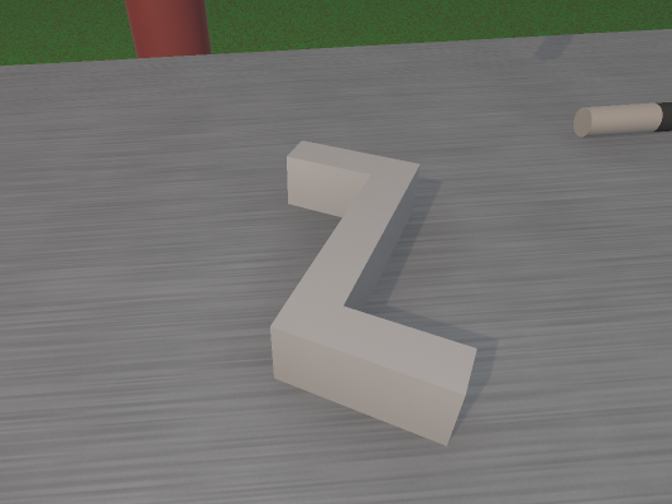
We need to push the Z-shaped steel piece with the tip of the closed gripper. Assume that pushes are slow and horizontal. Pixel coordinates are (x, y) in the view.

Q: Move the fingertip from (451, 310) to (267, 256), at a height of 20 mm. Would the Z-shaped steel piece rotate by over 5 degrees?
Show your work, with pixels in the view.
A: In the view, it goes mostly left.
The center of mass is at (357, 256). Projected to the push's height, it's at (358, 241).
The push's line passes below the center of mass.
Pushing left, below the center of mass, turns it clockwise.
Answer: Yes.
